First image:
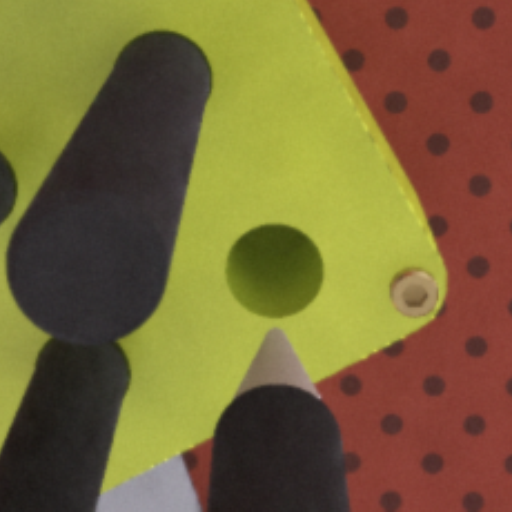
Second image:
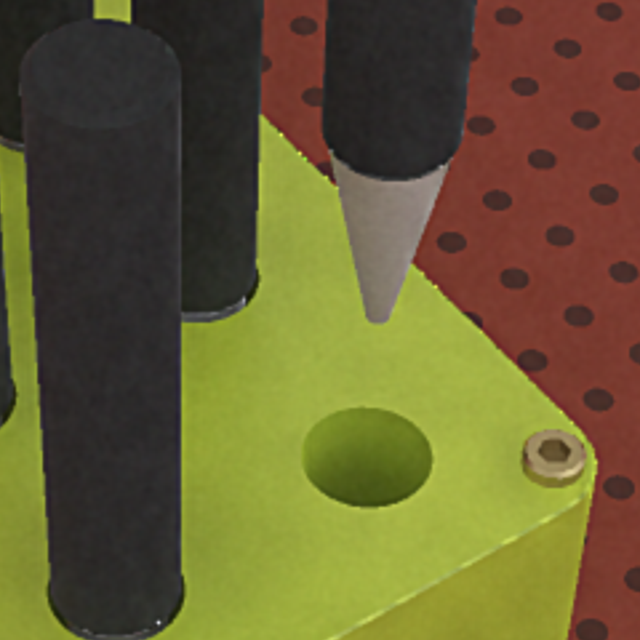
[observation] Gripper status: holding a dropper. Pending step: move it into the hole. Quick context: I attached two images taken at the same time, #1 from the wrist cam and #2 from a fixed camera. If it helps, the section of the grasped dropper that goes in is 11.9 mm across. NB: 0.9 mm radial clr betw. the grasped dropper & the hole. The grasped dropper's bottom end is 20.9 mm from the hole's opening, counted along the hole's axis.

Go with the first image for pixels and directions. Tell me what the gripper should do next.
It's lined up and straight, so guide it straight in.
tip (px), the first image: (275,336)
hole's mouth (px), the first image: (274,271)
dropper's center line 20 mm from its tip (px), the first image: (276,421)
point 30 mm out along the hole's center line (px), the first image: (276,372)
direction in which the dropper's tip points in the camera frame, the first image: [0.03, -0.14, 0.99]
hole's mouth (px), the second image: (366,456)
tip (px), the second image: (377,315)
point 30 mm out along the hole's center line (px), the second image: (382,249)
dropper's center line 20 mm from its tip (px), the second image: (389,164)
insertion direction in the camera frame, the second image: [-0.05, 0.60, 0.80]
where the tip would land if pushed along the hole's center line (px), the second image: (367,456)
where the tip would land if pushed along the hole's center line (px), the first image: (274,270)
